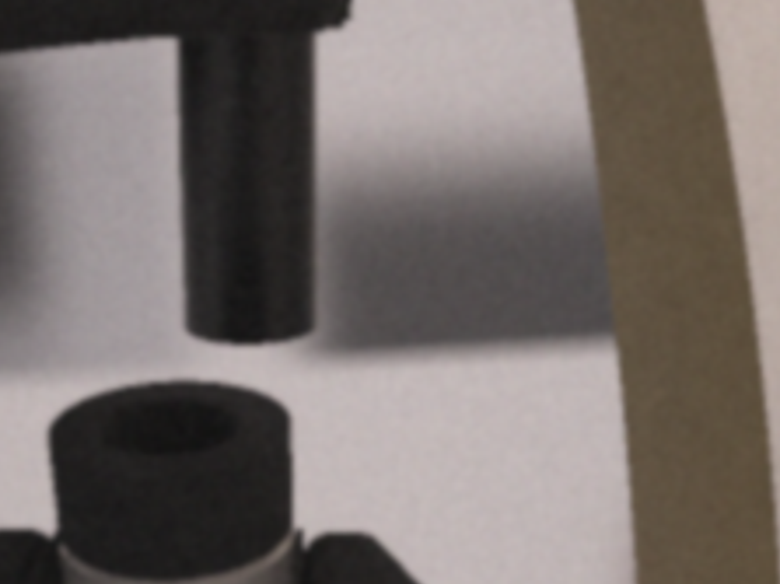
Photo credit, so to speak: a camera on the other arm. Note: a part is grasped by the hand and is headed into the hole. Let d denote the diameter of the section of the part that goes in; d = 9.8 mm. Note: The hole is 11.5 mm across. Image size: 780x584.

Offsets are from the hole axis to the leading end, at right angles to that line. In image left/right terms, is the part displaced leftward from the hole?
No
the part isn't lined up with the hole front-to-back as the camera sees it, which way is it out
forward, toward the camera
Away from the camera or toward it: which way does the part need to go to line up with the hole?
away
